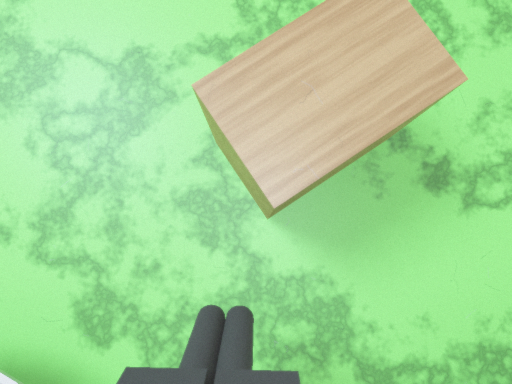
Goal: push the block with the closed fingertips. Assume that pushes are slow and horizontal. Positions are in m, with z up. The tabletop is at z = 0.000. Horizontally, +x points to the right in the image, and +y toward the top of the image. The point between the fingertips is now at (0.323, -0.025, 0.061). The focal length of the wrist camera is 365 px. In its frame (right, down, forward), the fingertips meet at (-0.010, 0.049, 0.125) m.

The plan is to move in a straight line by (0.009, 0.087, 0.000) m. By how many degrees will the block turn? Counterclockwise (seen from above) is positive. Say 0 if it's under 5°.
-23

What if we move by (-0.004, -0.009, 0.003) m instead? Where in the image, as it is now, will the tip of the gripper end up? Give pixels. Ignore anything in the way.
(213, 365)

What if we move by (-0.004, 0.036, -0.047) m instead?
(226, 231)

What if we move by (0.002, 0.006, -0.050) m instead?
(237, 295)

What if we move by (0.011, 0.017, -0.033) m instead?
(257, 275)
